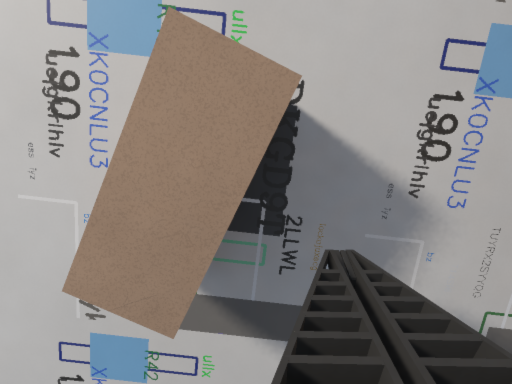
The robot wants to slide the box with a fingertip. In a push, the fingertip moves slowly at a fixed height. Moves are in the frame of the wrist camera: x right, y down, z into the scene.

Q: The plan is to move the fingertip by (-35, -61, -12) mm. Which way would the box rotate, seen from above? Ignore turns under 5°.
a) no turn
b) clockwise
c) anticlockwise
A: c

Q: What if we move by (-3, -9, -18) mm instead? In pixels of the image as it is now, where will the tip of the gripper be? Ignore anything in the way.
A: (346, 240)

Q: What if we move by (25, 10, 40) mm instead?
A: (363, 258)
